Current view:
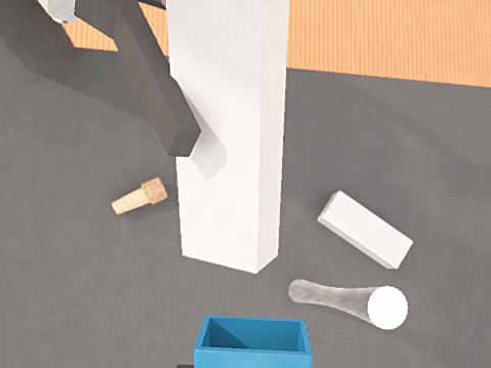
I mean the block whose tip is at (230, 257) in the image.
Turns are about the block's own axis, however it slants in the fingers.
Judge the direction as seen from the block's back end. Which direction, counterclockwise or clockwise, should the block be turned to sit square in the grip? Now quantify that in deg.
Clockwise, 25°
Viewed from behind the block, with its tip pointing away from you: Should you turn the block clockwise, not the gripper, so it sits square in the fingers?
Yes
